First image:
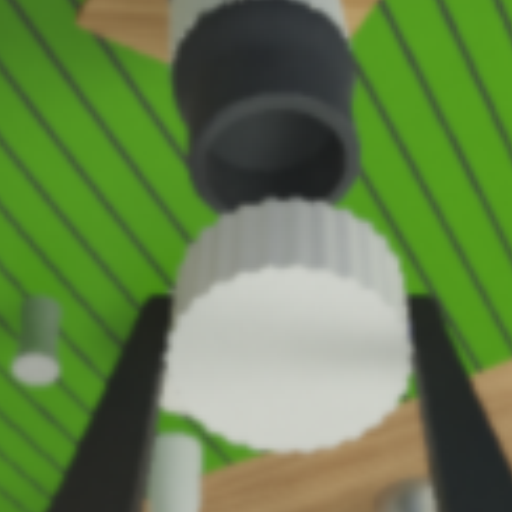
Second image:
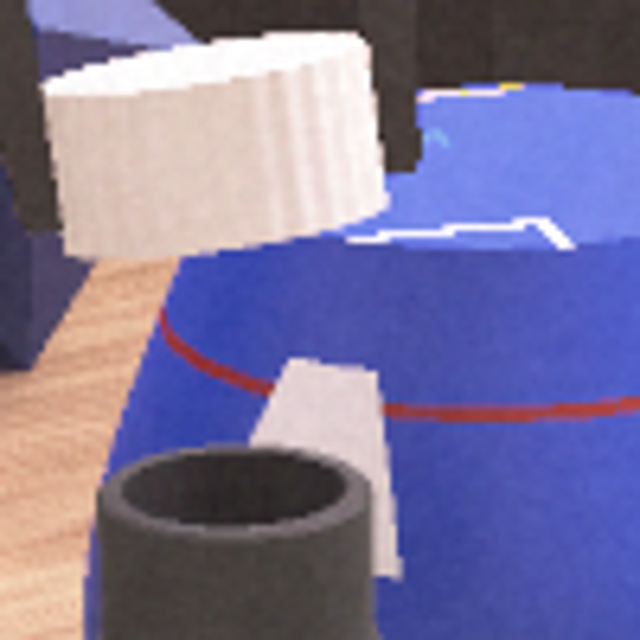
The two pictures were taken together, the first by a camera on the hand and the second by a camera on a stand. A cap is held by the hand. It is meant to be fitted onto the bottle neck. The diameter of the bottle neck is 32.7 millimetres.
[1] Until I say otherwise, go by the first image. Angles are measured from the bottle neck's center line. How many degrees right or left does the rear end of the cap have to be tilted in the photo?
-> 5° right.
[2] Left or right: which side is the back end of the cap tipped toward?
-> Left
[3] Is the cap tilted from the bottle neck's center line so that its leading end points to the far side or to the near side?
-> Far side
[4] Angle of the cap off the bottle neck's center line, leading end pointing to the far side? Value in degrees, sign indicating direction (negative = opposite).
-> +10
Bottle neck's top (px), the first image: [275, 166]
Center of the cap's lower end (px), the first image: [289, 293]
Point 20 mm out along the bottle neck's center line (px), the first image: [285, 239]
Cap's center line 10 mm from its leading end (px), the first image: [289, 330]
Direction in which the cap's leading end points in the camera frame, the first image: [0.00, -0.36, 0.93]
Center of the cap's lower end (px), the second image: [225, 226]
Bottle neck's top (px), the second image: [234, 488]
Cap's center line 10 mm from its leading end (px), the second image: [213, 139]
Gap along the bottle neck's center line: 32.0 mm
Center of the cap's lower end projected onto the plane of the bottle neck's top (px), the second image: [231, 491]
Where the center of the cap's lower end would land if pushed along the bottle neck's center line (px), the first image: [272, 170]
